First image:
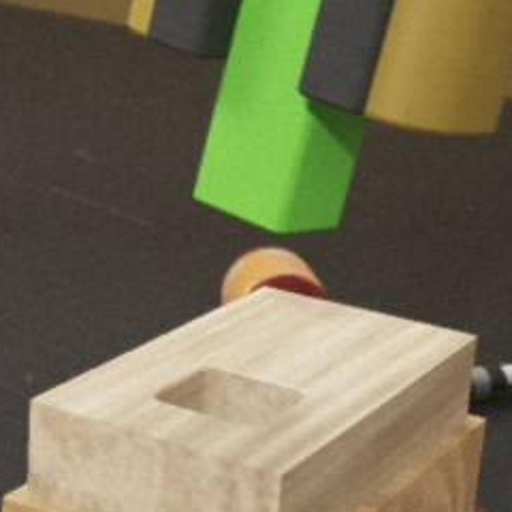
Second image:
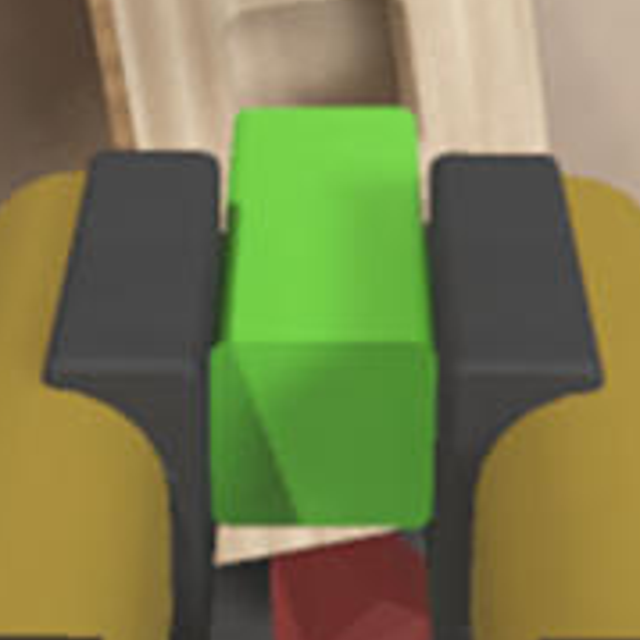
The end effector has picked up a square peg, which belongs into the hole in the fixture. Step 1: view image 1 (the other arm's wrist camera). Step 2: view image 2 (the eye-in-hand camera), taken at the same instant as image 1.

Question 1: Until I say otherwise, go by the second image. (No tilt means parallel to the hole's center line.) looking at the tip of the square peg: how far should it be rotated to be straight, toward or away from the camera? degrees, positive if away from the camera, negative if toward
+3.8°

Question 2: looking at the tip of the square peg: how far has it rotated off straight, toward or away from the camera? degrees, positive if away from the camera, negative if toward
-3.8°

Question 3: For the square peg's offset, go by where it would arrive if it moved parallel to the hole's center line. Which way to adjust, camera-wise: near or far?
Far.

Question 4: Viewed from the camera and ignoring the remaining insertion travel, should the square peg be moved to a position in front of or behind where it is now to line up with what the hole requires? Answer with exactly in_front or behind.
behind

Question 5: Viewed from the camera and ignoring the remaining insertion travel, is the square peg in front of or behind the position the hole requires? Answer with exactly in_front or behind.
in_front

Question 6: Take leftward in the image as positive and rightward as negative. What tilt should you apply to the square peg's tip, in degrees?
9.0°

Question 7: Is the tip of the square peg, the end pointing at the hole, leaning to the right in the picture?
Yes

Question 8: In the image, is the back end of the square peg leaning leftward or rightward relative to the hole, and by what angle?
Leftward, 9.0°

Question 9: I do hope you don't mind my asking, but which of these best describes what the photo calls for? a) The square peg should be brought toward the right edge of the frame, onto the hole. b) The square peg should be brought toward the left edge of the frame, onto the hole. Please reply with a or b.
a

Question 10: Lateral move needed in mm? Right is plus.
2.7 mm

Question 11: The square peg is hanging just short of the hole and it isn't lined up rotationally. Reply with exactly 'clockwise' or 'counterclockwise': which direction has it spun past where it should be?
clockwise
